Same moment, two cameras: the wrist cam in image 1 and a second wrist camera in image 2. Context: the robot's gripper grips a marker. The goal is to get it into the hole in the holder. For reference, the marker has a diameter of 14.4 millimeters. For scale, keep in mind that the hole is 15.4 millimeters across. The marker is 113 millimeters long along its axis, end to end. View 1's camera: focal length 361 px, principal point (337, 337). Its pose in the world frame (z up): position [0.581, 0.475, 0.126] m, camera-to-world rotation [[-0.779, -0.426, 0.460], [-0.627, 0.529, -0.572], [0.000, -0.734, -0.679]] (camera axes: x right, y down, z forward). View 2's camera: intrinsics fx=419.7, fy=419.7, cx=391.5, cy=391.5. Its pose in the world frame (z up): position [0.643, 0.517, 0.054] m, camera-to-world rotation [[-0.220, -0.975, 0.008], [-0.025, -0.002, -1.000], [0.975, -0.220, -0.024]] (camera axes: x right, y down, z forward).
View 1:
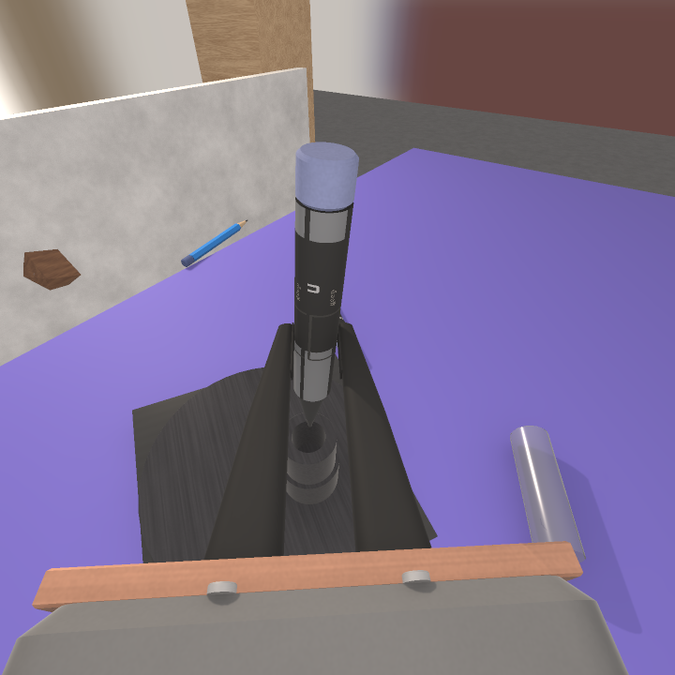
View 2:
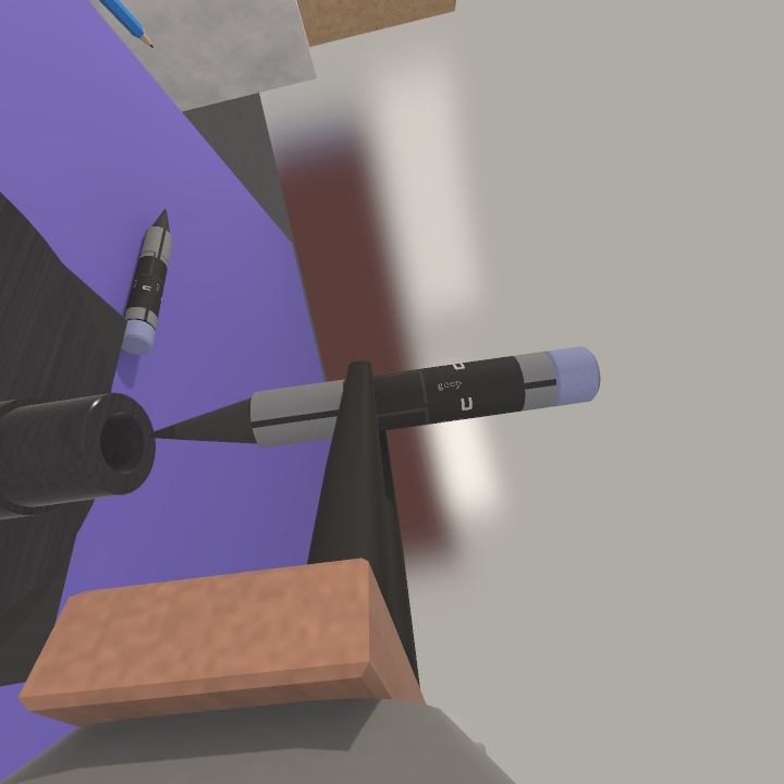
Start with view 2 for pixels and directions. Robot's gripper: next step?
Swing the marker's tail end 5° closer to the camera, pivoting on its leading end. Move the marker 1 mm down in the image and 2 mm closer to the camera. Then slide it straight in.
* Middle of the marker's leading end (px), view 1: (309, 425)
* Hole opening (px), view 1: (308, 436)
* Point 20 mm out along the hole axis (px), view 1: (307, 413)
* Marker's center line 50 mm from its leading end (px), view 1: (315, 346)
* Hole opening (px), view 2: (123, 442)
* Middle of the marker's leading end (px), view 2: (151, 435)
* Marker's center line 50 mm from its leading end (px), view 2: (346, 407)
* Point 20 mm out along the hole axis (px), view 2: (200, 431)
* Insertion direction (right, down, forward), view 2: [-0.99, 0.14, 0.06]
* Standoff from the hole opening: 6 mm
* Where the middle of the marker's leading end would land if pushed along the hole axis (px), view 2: (128, 438)
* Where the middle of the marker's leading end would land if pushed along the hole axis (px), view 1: (310, 432)
